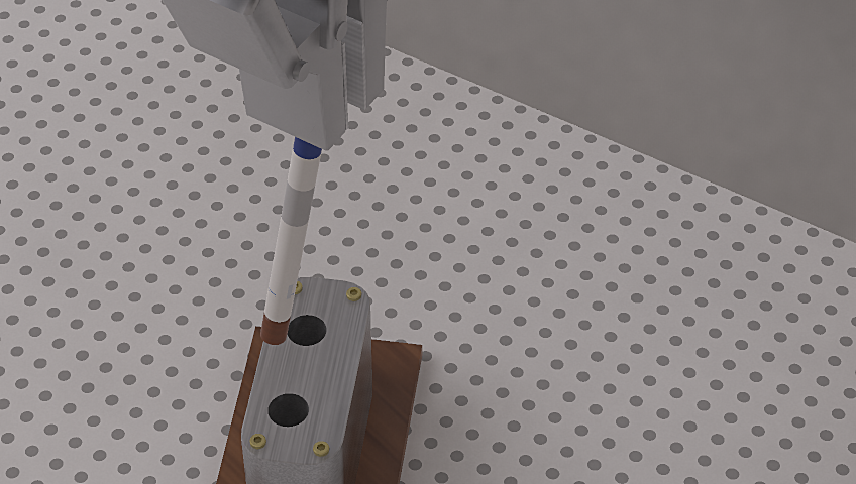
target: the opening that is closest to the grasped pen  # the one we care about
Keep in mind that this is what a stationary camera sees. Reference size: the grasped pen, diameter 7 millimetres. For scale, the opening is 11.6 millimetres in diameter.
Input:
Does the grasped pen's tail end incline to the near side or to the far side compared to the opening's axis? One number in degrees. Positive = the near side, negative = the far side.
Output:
-3

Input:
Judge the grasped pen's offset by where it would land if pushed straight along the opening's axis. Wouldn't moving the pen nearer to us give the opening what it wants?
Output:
No

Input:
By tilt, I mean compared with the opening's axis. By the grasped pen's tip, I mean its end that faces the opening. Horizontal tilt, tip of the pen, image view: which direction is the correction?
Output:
Right

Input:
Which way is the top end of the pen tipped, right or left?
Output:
It's tipped right.
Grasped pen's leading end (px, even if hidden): [273, 337]
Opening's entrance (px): [288, 410]
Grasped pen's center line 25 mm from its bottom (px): [284, 273]
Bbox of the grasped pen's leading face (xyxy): [263, 330, 282, 344]
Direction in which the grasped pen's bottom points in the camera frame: [-0.17, 0.70, 0.69]
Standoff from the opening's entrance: 36 mm
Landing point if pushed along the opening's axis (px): [279, 417]
